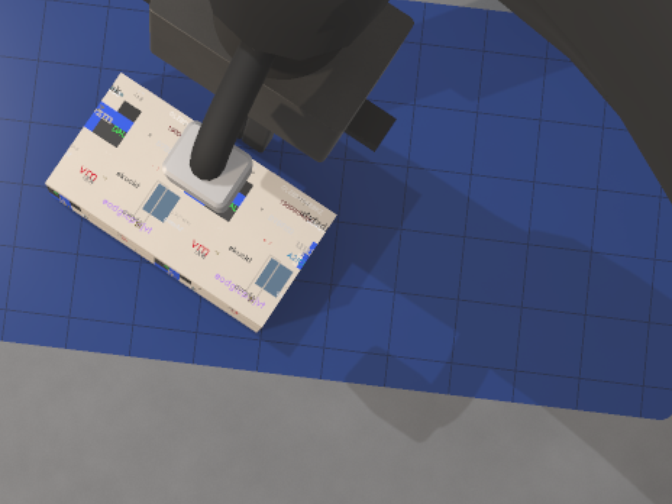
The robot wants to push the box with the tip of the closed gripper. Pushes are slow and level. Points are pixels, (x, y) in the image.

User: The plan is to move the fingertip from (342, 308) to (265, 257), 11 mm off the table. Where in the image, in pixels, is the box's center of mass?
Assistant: (190, 204)

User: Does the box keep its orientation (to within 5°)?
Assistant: Yes
